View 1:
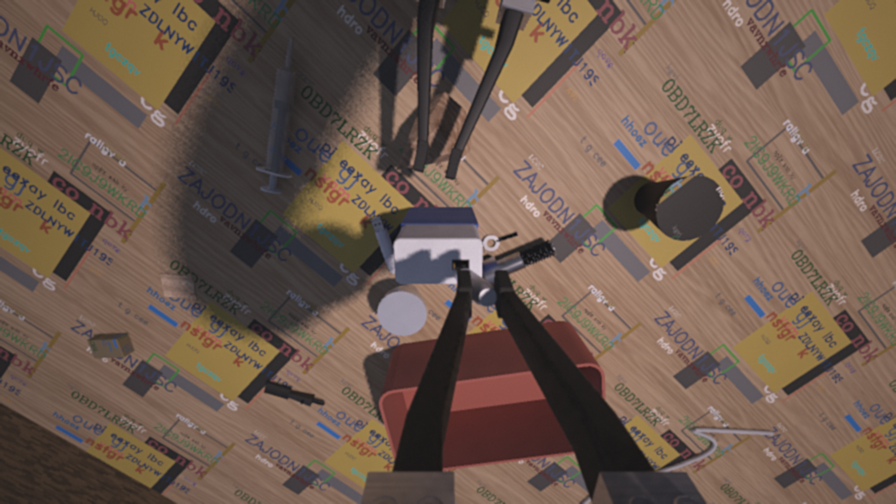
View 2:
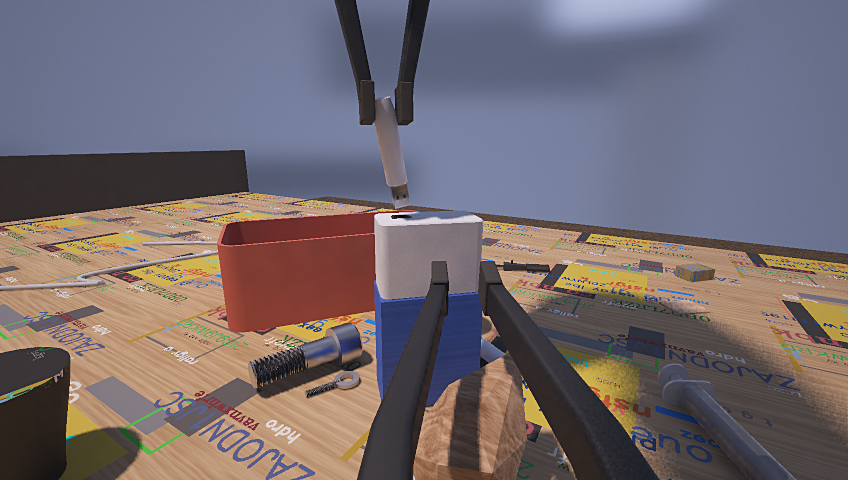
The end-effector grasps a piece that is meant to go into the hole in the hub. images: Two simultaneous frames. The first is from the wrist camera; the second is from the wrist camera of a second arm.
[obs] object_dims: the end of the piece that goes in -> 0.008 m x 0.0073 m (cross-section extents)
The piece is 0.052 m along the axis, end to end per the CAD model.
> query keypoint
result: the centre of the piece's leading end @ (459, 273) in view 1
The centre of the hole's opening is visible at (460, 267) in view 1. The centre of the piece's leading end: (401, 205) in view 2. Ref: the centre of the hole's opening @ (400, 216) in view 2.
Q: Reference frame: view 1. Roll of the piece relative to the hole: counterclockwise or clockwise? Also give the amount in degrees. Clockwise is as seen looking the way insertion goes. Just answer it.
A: Counterclockwise, 2 degrees
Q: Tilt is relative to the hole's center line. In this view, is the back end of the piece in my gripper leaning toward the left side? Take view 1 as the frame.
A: No
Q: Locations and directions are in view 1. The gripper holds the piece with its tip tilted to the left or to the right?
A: The tip is tilted to the left.
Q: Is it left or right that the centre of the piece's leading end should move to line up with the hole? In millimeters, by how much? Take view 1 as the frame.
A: Right, 1 mm
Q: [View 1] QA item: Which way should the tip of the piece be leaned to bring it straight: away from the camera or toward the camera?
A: The tip should be leaned 8° toward the camera.
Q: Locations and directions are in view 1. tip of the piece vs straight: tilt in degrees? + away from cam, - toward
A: +8°
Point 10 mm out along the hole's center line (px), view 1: (461, 273)
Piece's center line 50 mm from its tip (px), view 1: (486, 296)
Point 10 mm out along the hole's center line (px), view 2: (400, 197)
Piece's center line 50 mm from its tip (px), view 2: (382, 103)
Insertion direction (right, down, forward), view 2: [-0.01, 0.97, 0.26]
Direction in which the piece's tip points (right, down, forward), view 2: [0.15, 0.88, 0.45]
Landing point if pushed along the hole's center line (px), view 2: (401, 215)
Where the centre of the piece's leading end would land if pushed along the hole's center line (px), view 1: (459, 270)
